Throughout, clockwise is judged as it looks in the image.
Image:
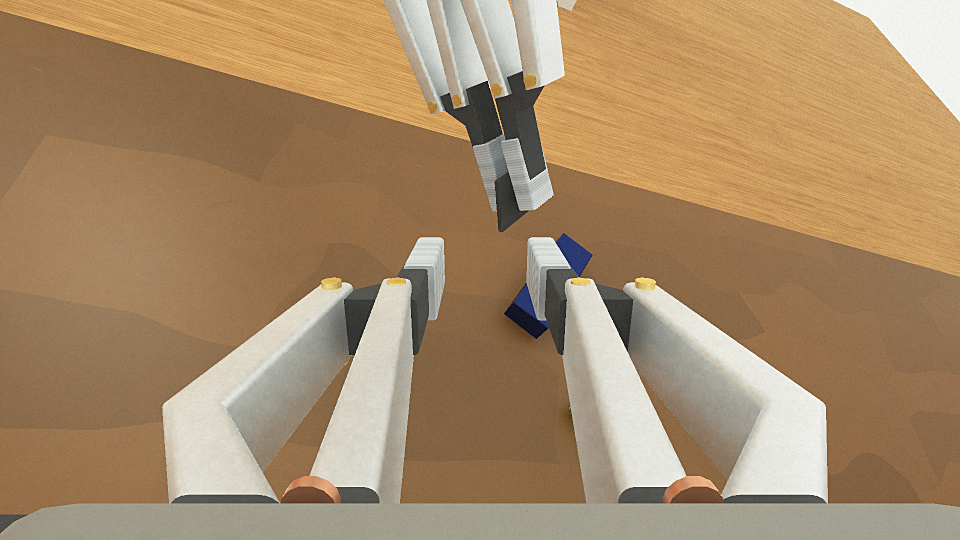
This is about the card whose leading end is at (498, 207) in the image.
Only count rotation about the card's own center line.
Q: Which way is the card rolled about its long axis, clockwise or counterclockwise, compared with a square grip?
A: clockwise
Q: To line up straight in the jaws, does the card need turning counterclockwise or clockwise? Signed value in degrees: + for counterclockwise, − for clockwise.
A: 16
